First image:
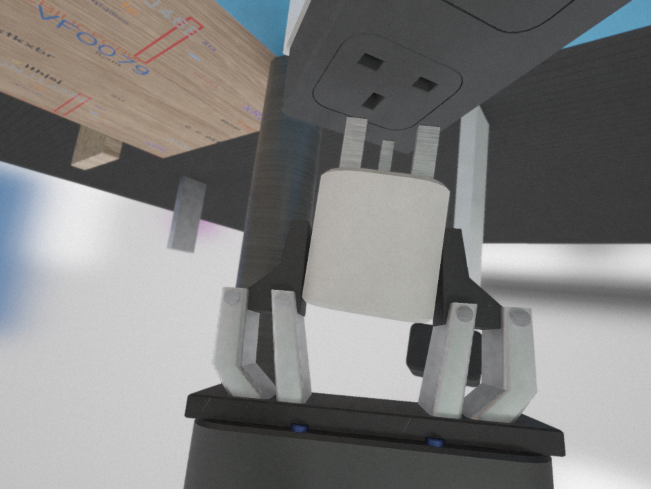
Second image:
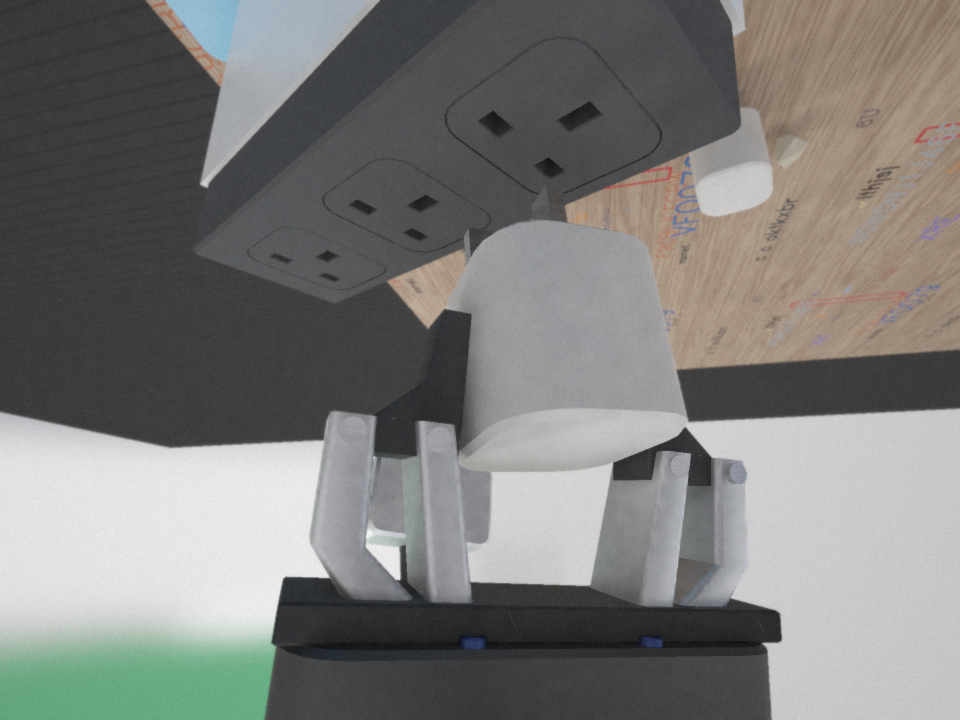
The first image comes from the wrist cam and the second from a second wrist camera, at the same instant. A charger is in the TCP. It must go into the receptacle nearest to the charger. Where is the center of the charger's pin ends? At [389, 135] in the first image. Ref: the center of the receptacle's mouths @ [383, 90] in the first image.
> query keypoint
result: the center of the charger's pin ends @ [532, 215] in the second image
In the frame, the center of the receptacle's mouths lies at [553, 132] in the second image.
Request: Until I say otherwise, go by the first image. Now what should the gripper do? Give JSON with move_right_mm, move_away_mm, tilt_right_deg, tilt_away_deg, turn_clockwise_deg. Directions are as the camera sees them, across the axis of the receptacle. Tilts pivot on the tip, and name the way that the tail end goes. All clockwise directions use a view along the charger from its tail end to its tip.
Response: {"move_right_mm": -3.0, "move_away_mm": 5.0, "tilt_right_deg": 5, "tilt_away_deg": -9, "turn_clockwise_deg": 27}
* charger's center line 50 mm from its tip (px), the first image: [368, 282]
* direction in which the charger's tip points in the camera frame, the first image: [0.15, -0.99, 0.07]
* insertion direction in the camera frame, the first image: [0.09, -0.97, 0.24]
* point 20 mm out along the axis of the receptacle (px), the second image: [551, 202]
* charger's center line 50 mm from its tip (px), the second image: [558, 411]
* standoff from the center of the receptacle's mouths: 21.2 mm
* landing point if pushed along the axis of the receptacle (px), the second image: [535, 142]
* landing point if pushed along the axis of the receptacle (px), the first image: [392, 81]
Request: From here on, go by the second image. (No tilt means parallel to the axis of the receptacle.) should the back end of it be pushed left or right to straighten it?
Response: left
